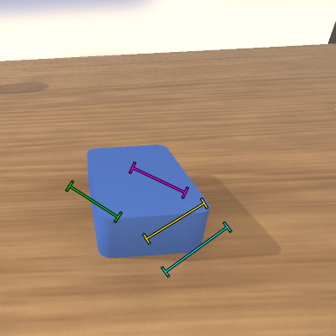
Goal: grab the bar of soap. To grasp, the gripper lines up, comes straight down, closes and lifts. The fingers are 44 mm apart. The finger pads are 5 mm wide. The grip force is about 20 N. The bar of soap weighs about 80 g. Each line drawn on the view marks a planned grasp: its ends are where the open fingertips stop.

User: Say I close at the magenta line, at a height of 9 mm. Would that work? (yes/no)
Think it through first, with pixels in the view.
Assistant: Open fingertips: (132, 167) and (185, 192)
Way in: a finger hits the bar of soap at (134, 147).
Answer: no
